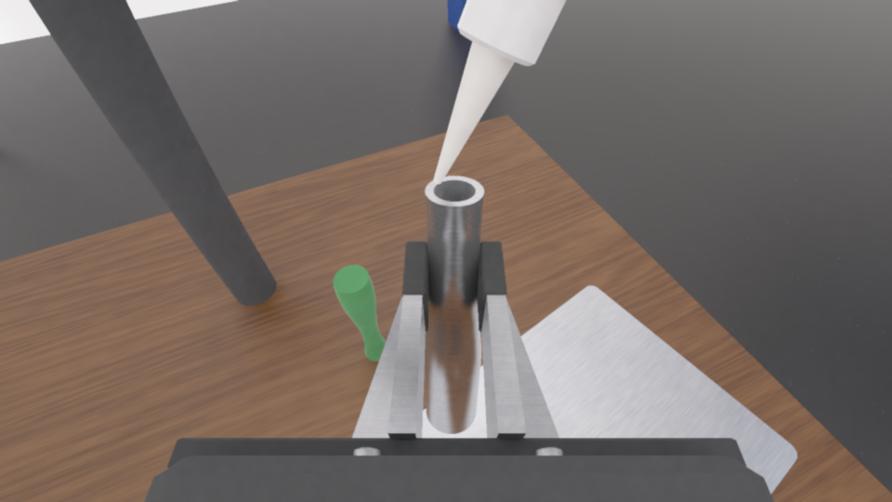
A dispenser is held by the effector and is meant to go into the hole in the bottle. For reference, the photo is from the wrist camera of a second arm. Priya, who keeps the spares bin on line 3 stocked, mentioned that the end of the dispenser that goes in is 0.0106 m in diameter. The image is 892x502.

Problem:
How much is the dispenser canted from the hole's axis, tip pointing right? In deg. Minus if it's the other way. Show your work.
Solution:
Tip at (437, 182)
30 mm back along its center line: (485, 70)
If it were straight, that would be at (435, 62)
The difference has a component of 51.0 px right
At about 4.42 px/mm, that's 51.0 / 4.42 = 11.5 mm
Its back end leans asin(11.5 / 30) = 23° that way, so its tip points left
Answer: -23
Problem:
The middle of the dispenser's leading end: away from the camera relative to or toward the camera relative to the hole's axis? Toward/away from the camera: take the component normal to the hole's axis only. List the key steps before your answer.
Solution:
Tip at (437, 182), hole at (454, 190)
Gap along the axis ≈ 0.7 mm
Pushed straight in, it lands at (437, 184)
Its miss has a component of 6.0 px away from the camera
Scale that way ≈ 1.92 px/mm
Offset = 6.0 / 1.92 = 3.1 mm
Answer: Away
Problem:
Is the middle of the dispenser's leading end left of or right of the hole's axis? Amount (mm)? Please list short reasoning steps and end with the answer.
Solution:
Tip at (437, 182), hole at (454, 190)
Gap along the axis ≈ 0.7 mm
Pushed straight in, it lands at (437, 184)
Its miss has a component of 17.5 px left
Scale that way ≈ 3.76 px/mm
Offset = 17.5 / 3.76 = 4.7 mm
Answer: Left, 4.7 mm
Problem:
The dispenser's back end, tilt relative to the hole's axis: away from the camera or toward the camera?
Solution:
Away
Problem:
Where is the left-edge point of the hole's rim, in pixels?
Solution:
(433, 190)
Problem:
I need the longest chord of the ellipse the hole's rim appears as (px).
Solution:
42 px
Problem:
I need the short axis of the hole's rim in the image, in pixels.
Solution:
22 px
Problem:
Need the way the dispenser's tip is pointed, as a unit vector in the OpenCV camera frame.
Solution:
[-0.38, 0.77, 0.51]
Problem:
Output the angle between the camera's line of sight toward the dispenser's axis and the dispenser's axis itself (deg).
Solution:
68°
